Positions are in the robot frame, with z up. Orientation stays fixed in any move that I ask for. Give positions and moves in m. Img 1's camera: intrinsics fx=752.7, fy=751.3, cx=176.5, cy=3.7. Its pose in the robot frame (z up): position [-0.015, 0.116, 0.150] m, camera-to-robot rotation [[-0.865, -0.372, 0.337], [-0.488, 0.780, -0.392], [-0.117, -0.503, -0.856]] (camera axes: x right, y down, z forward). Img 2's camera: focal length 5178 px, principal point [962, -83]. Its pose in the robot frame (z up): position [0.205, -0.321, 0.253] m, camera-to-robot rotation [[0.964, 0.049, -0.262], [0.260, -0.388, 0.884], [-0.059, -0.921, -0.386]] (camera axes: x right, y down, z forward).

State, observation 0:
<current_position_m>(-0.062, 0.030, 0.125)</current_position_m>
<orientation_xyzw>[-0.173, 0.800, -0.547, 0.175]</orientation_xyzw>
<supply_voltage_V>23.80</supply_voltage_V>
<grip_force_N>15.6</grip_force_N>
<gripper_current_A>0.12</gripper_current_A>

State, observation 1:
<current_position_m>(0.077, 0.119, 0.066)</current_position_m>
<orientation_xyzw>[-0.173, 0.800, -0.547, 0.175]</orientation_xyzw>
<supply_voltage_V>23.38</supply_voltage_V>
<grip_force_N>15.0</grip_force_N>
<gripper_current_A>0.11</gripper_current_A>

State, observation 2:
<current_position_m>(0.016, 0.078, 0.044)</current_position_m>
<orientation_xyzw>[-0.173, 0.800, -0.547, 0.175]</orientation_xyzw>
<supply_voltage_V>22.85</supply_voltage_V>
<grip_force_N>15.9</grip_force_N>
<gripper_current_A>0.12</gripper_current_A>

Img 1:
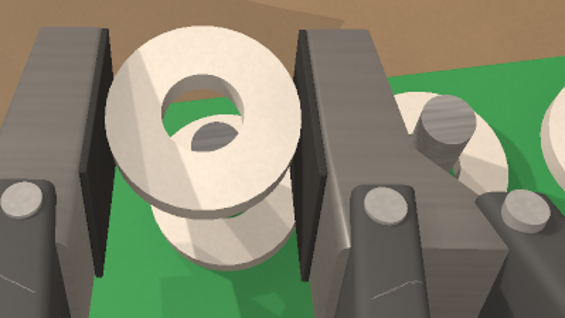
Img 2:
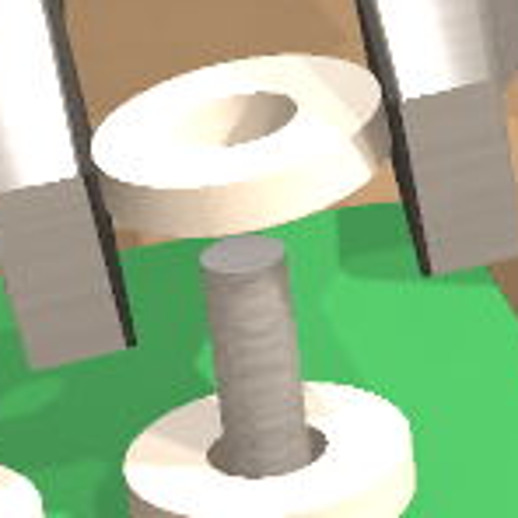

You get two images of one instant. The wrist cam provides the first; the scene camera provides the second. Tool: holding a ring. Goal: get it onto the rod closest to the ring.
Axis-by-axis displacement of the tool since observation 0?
(0.078, 0.048, -0.081)
